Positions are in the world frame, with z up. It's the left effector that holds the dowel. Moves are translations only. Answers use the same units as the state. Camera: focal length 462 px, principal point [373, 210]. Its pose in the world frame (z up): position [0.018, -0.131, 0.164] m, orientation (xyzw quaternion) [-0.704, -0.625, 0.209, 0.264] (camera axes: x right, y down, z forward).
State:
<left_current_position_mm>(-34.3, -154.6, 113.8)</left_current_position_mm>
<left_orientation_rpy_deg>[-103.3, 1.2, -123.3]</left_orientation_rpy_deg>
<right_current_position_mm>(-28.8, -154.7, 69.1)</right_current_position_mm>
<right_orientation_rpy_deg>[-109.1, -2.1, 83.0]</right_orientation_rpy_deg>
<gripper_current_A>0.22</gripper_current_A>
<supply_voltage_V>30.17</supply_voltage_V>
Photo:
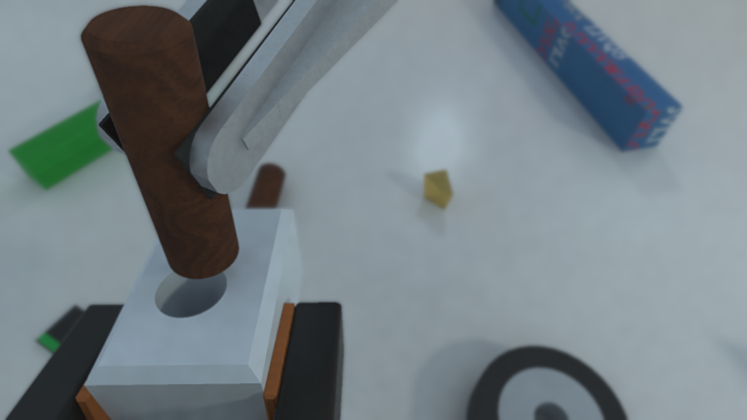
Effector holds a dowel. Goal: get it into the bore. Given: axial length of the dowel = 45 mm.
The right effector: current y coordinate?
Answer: -154.7 mm
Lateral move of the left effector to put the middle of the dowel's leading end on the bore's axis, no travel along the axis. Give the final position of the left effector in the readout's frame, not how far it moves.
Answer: (-30.3, -157.6, 114.5)
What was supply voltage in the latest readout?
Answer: 30.17 V
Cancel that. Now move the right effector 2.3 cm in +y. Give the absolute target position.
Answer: (-28.8, -131.7, 69.1)
